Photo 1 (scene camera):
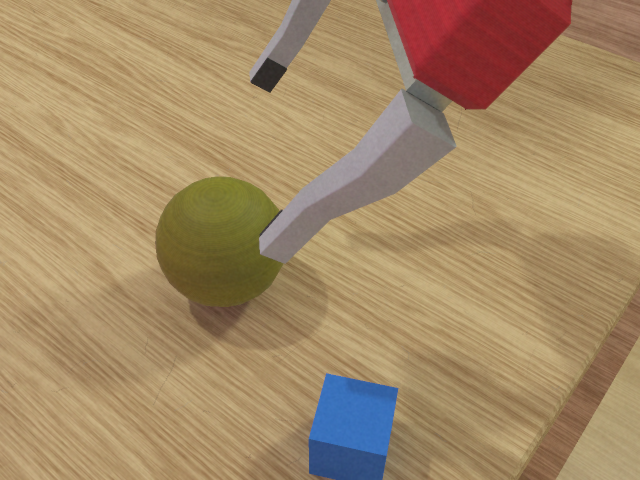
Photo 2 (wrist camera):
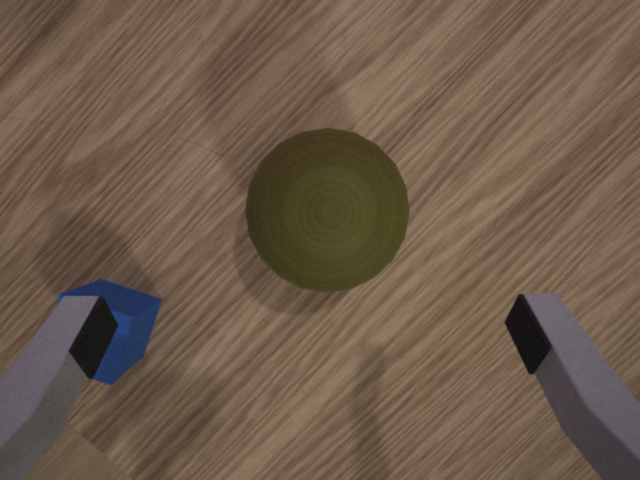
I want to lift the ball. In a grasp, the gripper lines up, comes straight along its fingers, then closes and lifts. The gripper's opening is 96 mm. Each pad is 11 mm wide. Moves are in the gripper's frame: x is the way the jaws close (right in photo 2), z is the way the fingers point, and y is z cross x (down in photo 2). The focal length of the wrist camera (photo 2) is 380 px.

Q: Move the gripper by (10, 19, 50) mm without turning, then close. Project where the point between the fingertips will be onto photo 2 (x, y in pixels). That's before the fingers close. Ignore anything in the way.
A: (340, 235)

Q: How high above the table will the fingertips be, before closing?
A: 33 mm

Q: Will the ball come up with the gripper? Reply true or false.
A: true

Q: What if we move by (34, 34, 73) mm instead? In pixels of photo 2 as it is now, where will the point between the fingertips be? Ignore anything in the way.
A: (387, 229)

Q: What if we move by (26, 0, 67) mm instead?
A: (380, 168)

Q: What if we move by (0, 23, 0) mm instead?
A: (313, 362)

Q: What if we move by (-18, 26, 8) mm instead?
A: (253, 346)

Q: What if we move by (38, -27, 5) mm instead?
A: (498, 204)

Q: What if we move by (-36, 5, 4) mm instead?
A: (174, 312)

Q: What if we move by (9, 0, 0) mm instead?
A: (352, 309)

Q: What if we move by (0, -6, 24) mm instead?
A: (312, 229)
